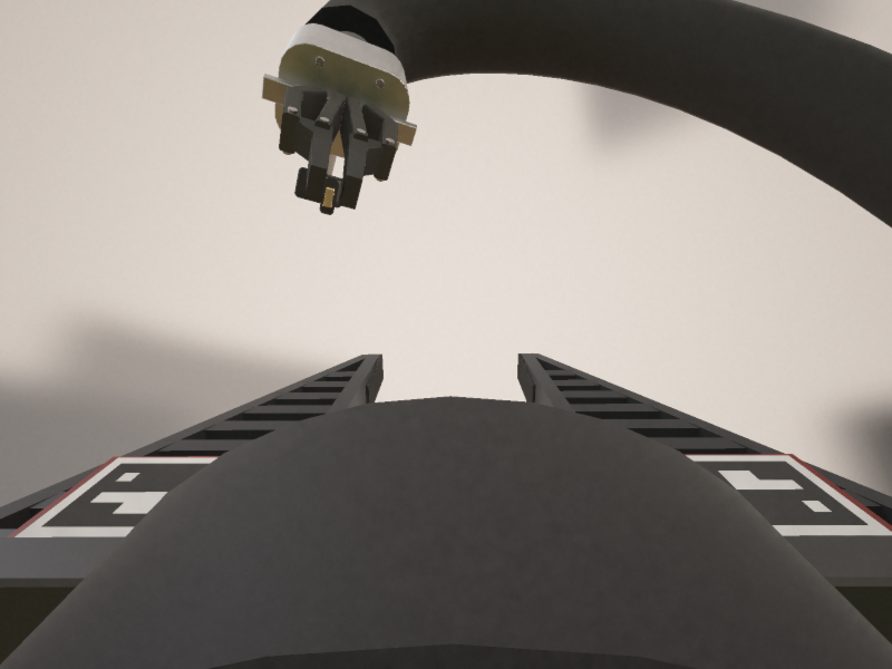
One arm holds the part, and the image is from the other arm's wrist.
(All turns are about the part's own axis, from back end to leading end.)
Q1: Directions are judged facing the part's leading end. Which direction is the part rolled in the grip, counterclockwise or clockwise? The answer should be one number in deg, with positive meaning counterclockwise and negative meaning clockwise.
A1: 0

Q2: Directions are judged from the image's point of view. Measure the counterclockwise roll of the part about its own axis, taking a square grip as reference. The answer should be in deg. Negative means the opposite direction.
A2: 0

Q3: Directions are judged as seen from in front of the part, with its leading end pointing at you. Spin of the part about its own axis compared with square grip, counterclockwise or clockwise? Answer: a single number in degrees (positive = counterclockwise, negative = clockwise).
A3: 0
